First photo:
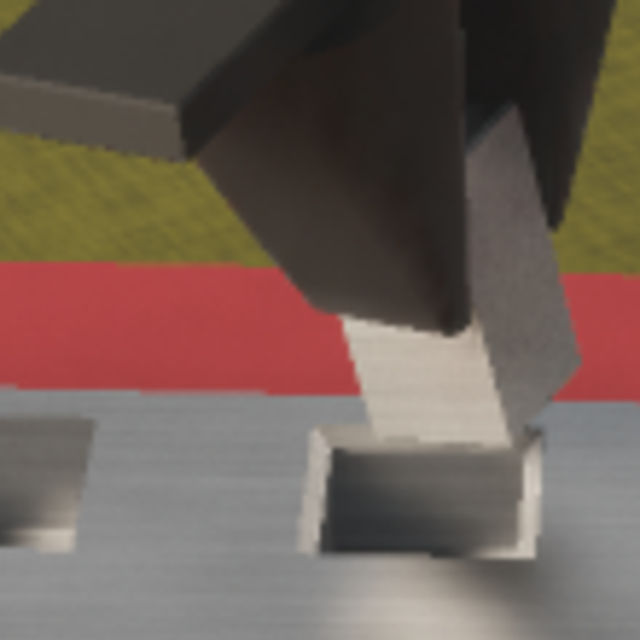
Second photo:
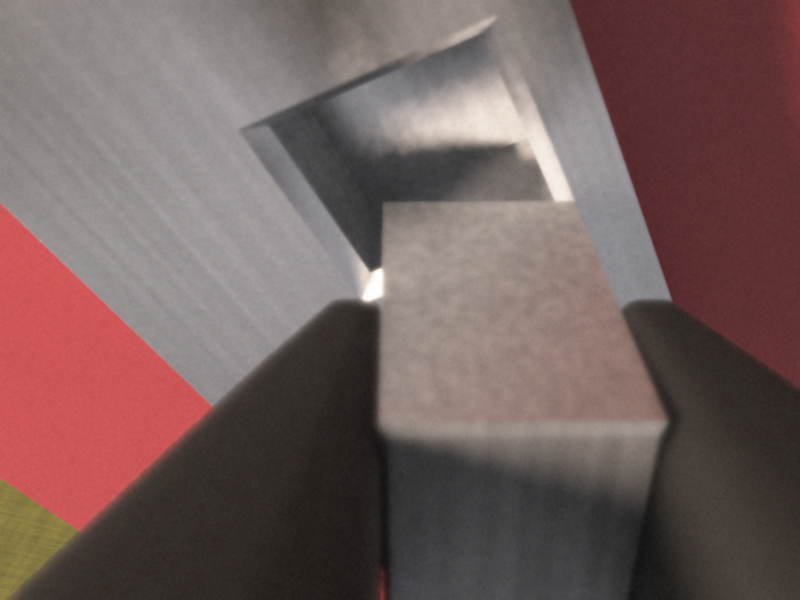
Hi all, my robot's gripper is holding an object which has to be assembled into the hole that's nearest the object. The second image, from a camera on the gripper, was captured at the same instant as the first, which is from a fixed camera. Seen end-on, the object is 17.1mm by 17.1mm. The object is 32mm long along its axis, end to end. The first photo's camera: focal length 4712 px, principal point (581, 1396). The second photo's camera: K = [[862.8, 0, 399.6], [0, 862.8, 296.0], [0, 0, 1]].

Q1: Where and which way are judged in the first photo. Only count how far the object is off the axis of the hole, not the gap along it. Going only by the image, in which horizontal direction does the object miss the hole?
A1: Rightward
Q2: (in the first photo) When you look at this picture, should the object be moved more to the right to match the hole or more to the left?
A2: left
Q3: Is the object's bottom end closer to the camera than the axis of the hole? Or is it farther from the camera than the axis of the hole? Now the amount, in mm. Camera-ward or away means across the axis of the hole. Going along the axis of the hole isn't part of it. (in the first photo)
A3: 2 mm farther
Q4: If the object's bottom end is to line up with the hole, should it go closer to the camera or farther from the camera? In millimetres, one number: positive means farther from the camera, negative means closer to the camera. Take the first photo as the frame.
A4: -2
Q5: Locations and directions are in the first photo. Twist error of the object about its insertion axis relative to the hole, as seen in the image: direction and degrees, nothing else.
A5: clockwise 25°
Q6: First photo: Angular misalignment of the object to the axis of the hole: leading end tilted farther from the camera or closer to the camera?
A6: closer
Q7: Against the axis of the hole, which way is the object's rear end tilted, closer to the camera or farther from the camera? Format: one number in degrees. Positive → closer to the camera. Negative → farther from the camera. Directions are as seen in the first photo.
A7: -5
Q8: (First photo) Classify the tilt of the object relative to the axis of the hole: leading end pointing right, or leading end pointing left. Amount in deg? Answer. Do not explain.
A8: 13 deg right
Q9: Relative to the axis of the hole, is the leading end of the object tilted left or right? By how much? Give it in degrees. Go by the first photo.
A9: 13 deg right
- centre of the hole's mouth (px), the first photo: (422, 490)
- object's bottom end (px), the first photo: (480, 405)
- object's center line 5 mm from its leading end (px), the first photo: (469, 365)
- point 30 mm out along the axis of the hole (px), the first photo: (417, 248)
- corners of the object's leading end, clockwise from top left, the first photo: (452, 366), (576, 371), (510, 446), (384, 440)
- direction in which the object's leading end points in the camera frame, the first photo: [0.22, 0.75, 0.62]
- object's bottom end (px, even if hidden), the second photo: (474, 280)
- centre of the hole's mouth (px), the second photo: (420, 178)
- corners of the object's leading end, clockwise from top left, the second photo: (389, 205), (565, 204), (550, 348), (391, 350)
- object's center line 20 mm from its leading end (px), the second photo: (496, 414)
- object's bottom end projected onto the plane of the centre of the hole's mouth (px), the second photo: (464, 215)
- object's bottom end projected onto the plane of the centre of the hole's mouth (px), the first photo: (481, 481)
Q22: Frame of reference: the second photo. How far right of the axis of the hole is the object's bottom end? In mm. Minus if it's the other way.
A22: +4
